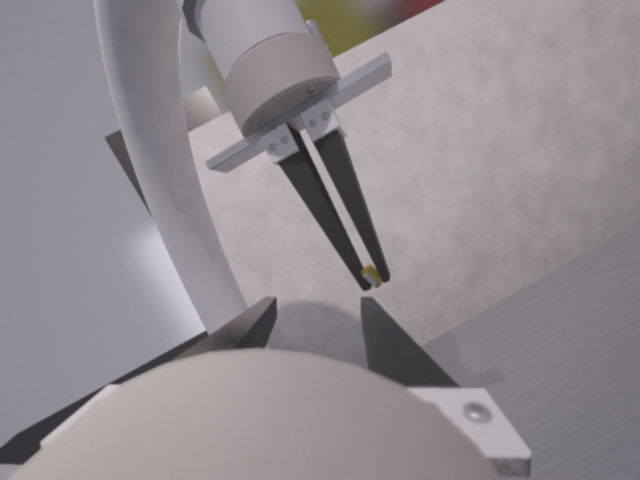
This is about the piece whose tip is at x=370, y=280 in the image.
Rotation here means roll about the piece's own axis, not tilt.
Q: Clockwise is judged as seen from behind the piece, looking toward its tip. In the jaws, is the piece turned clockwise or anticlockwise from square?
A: Clockwise
